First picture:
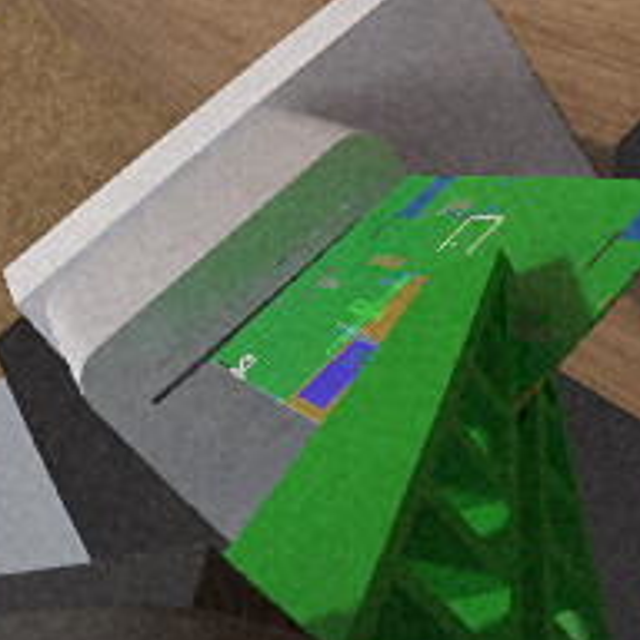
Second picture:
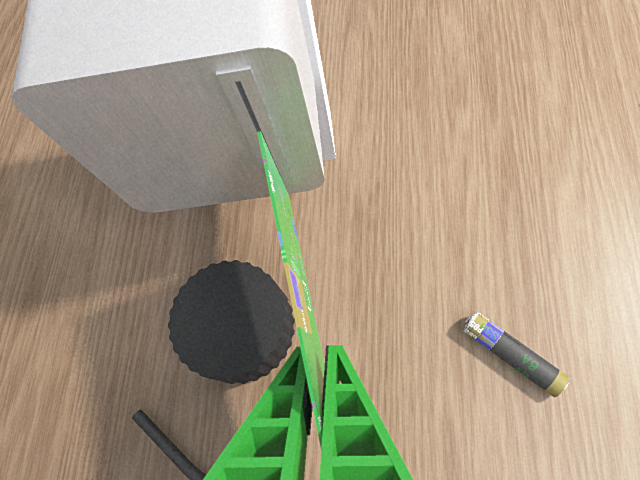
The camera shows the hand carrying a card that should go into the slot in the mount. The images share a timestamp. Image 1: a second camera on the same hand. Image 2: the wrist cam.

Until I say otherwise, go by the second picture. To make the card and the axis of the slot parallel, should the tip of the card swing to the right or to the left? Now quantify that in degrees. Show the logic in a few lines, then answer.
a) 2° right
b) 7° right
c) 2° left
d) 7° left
Tip at [275, 169]
50 mm back along its center line: [306, 317]
If it were straight, that would be at [285, 317]
The difference has a component of 21.2 px to the right
At about 3.35 px/mm, that's 21.2 / 3.35 = 6.3 mm
Its rear end leans asin(6.3 / 50) = 7° that way, so its tip points to the left
=> b
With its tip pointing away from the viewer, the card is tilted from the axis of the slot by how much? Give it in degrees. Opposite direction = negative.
-5
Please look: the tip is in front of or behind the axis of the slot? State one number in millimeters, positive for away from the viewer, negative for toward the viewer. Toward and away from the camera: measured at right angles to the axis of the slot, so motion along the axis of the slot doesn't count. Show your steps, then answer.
The second picture: tip at [275, 169], slot at [262, 139]
The first picture: tip at [314, 265], slot at [259, 311]
Let g be the gap along the axis, d the offset away from the second picture's camera, and s the offset to the right in the second picture
s ≈ 3.6 mm
In the second picture it looks 9.8 mm out along the axis: 0.83 g + 0.55 d - 0.01 s = 9.8
In the first picture it looks -13.6 mm across the axis (down is positive): -0.95 d - 0.31 s = -13.6
Solving: g = 3.1 mm, d = 13.1 mm
=> +13.1
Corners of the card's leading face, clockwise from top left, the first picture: [214, 353], [405, 178], [407, 181], [217, 356]
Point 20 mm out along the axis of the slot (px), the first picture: [296, 343]
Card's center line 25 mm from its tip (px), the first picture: [371, 278]
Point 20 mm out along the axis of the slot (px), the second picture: [265, 197]
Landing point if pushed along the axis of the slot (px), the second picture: [275, 161]
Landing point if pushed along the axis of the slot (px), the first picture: [308, 261]
